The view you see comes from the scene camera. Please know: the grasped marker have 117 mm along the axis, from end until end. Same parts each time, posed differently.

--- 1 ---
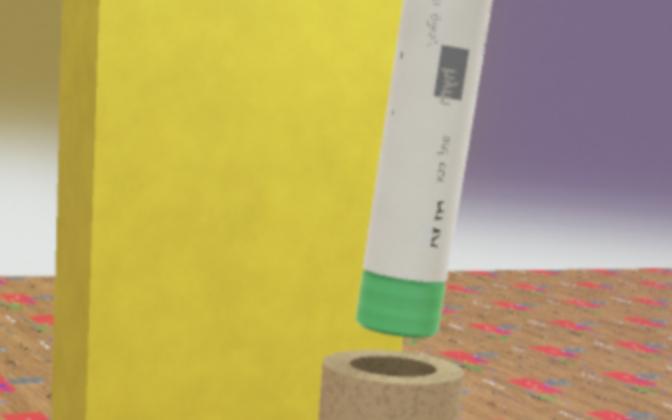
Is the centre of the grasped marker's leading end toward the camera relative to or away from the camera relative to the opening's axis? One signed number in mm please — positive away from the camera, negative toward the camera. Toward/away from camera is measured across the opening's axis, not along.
4.0
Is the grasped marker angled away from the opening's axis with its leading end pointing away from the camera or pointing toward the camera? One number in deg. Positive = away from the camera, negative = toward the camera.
-1
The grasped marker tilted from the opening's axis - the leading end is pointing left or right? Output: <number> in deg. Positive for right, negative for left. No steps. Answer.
-4

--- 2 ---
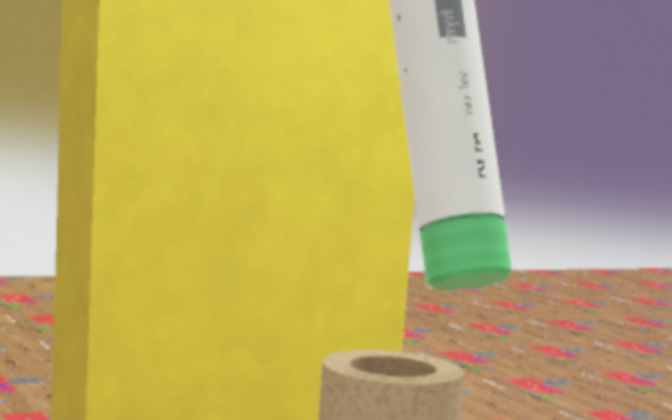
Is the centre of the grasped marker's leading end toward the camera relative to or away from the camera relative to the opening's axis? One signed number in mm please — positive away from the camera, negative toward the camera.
-2.9
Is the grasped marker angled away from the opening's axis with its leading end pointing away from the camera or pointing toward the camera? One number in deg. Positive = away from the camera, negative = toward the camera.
-20
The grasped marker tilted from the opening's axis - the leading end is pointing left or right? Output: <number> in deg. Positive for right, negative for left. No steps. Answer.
12

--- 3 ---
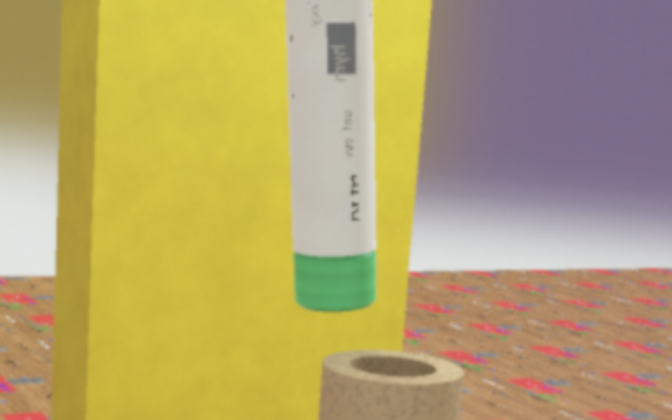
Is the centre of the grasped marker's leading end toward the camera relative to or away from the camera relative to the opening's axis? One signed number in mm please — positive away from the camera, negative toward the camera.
10.7
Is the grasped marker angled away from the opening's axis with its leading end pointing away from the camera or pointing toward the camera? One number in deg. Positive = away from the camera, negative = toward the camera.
3
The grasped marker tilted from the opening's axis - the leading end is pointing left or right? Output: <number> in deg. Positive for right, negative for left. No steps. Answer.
5

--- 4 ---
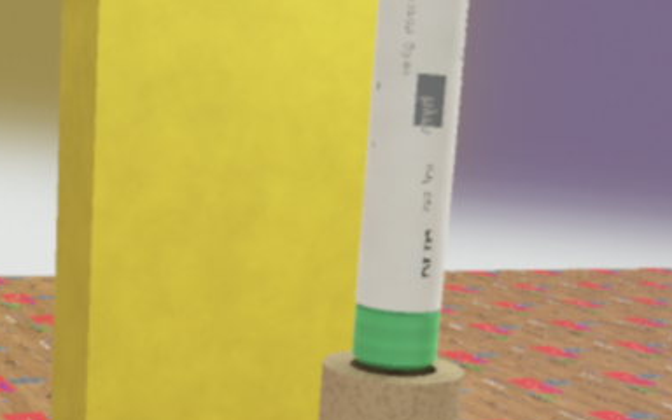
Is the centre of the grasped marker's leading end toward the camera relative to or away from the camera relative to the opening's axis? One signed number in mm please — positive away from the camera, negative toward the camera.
-0.1
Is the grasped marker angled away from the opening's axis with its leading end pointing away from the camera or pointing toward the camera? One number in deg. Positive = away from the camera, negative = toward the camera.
0
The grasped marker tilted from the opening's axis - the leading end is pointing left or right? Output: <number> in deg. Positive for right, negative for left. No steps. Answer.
0

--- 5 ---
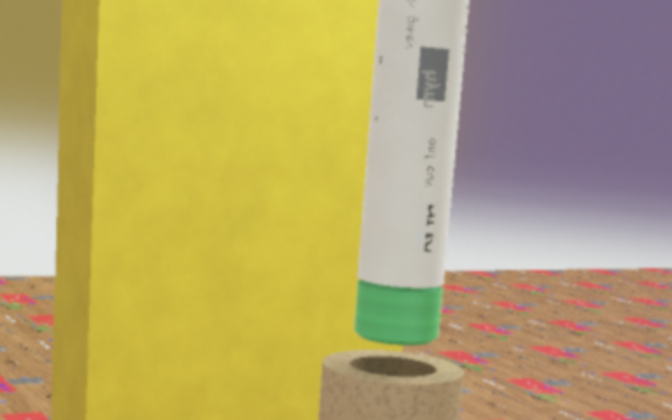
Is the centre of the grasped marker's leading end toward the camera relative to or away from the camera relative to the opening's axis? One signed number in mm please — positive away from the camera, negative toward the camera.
0.0
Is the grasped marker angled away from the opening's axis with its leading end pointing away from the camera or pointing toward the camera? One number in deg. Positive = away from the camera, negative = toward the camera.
0
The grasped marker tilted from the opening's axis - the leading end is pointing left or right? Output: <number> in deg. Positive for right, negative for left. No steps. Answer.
0

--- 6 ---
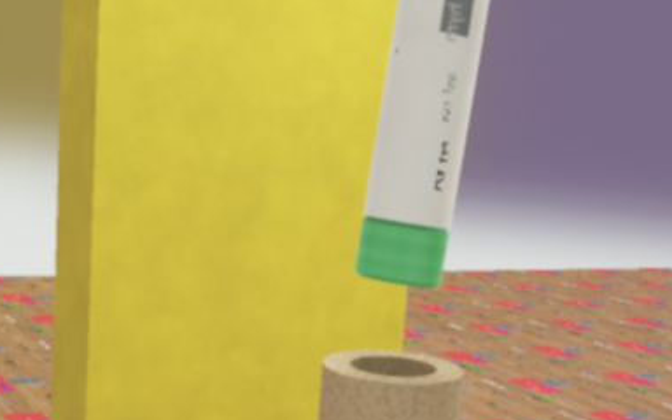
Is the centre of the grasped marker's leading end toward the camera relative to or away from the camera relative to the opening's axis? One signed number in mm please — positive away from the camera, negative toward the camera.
-5.2
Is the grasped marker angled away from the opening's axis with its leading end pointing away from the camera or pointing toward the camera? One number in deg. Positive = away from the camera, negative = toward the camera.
-5
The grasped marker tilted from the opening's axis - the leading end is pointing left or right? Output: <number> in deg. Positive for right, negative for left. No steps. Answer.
-5

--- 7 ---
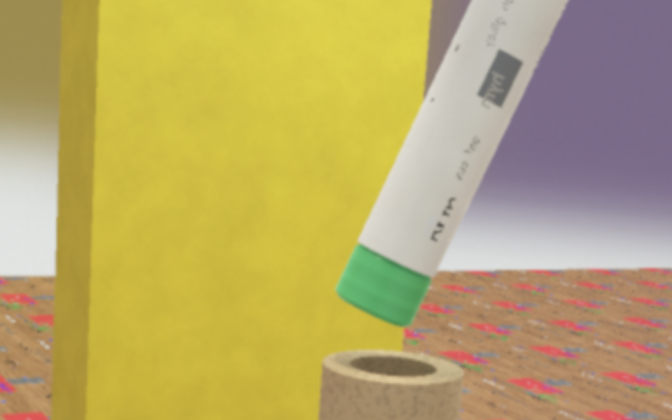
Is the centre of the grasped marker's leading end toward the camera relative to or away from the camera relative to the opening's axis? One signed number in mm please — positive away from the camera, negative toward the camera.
3.6
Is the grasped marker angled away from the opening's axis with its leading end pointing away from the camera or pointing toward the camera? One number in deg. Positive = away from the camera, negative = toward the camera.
-4
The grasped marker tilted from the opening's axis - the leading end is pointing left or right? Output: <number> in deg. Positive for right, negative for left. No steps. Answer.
-21

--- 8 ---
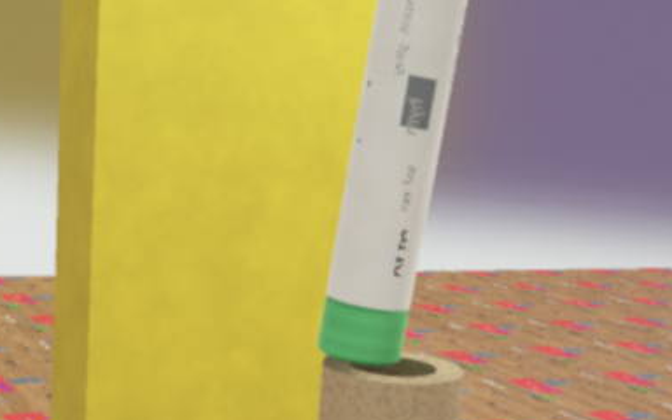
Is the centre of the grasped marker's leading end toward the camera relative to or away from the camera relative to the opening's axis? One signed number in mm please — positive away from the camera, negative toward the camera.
2.2
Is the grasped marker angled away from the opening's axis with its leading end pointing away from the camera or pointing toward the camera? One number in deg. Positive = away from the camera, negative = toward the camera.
-1
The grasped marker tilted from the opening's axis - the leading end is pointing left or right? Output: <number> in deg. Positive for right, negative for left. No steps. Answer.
-6
